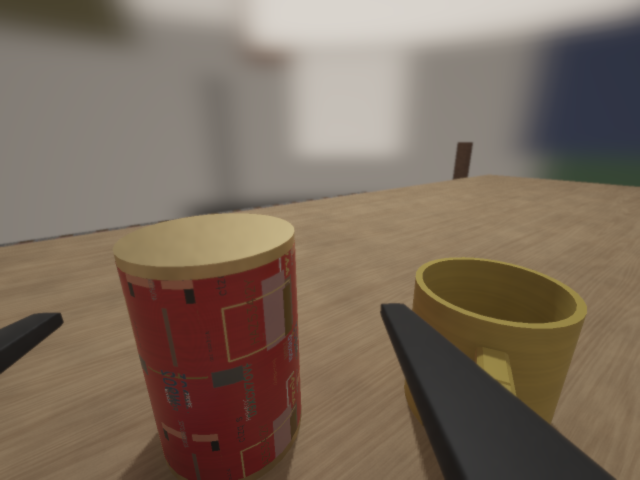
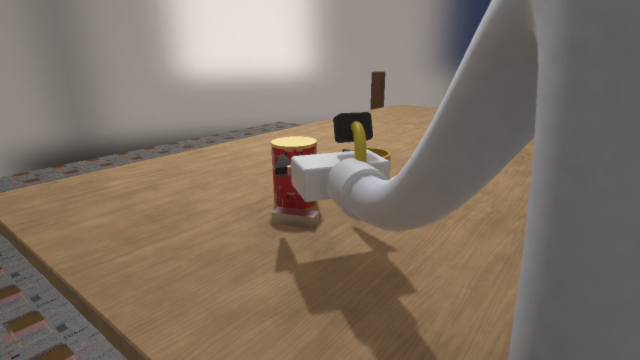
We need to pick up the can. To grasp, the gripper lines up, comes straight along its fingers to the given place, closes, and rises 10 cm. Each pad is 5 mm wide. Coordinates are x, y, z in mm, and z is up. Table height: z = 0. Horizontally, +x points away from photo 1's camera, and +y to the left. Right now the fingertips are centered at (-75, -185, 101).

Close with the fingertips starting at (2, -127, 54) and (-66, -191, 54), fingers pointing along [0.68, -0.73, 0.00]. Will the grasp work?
Yes
